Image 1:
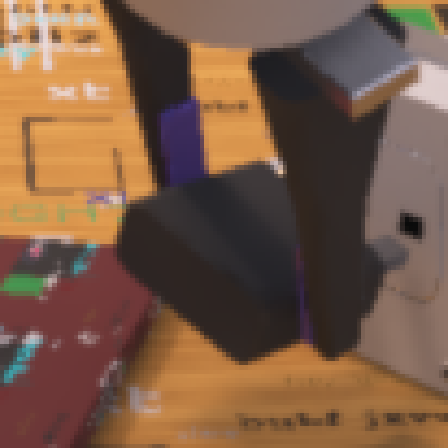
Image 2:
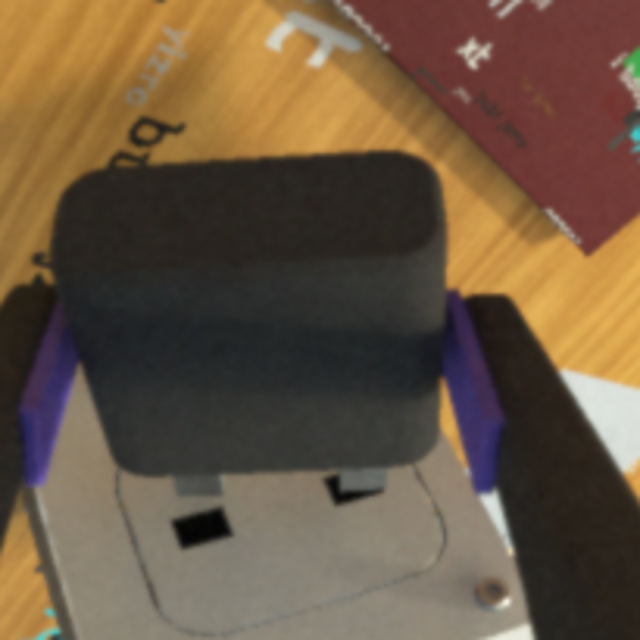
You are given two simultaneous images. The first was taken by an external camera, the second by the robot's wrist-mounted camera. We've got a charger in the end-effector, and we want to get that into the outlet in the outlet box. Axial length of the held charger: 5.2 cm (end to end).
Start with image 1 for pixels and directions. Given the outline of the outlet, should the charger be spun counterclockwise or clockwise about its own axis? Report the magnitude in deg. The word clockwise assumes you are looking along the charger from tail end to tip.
Counterclockwise, 20 degrees
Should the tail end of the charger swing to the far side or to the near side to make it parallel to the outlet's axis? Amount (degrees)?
Far side, 6 degrees
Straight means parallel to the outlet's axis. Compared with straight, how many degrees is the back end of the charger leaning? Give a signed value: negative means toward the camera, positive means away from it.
-6°
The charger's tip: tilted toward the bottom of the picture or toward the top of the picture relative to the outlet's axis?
Up
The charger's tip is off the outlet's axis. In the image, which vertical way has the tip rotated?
Up
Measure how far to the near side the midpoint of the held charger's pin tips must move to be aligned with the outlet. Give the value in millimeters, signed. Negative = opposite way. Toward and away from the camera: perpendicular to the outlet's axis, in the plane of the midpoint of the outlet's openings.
+2
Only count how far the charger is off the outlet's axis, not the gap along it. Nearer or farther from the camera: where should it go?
nearer
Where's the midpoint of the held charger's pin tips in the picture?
(362, 220)
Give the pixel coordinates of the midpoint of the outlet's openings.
(375, 211)
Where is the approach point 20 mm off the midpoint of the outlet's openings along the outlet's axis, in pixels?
(303, 231)
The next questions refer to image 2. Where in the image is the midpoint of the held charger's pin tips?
(282, 483)
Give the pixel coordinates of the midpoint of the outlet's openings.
(278, 506)
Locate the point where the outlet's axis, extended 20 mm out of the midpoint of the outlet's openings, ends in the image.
(284, 416)
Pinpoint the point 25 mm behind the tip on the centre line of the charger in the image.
(267, 369)
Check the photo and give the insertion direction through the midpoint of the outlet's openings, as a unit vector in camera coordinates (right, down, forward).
[0.00, 0.70, 0.72]
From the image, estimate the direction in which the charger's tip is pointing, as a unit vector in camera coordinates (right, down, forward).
[0.11, 0.67, 0.74]
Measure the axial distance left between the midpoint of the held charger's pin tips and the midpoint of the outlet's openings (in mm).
3 mm
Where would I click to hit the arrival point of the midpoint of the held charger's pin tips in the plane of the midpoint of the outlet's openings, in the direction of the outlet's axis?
(281, 495)
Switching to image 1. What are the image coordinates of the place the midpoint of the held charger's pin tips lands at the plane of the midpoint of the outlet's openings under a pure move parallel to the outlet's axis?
(372, 217)
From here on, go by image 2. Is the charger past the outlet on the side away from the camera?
Yes
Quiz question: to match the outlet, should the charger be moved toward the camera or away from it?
Toward it
